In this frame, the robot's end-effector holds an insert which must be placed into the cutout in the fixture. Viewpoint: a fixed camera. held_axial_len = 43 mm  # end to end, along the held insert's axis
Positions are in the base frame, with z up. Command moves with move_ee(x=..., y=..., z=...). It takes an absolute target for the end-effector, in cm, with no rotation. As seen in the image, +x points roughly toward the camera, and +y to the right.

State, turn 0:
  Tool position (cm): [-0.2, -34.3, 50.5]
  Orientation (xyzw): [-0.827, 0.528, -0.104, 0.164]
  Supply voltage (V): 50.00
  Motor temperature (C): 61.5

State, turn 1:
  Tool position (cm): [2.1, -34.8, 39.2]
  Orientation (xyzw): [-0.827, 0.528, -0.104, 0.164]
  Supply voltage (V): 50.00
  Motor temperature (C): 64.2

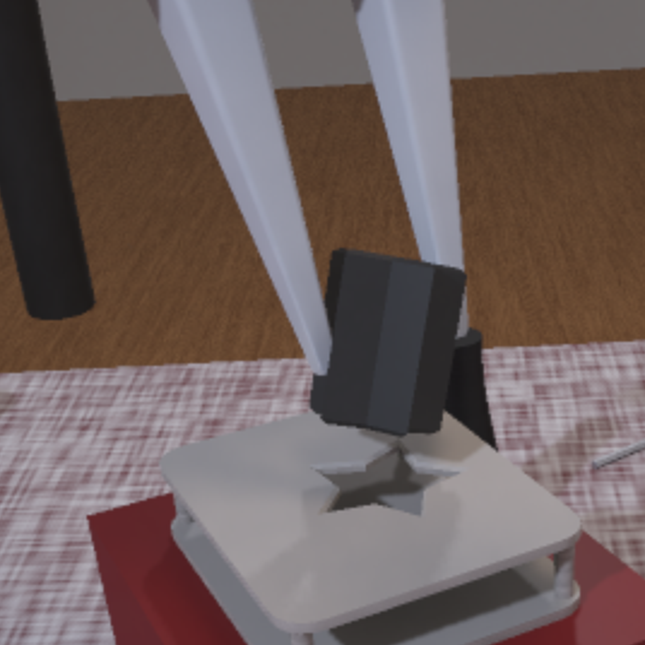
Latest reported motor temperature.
64.2 C
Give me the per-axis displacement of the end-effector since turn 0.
[2.3, -0.5, -11.3]
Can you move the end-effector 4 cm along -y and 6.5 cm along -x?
move_ee(x=-4.4, y=-38.8, z=39.2)
